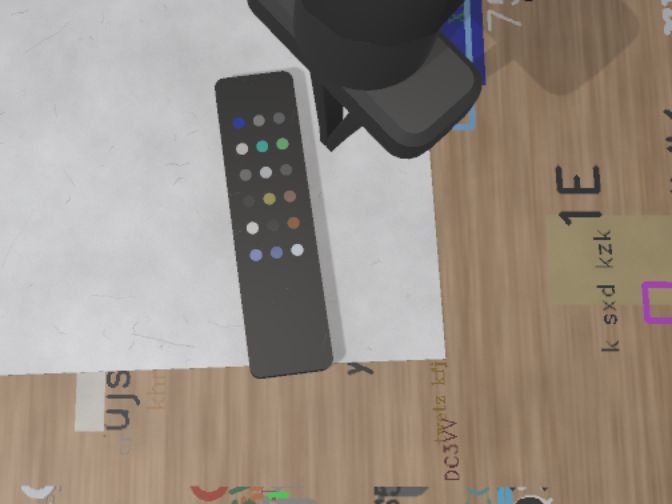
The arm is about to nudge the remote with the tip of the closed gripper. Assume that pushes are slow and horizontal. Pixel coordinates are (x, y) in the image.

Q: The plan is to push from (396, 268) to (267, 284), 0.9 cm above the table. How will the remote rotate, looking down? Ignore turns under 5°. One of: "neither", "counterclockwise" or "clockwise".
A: clockwise
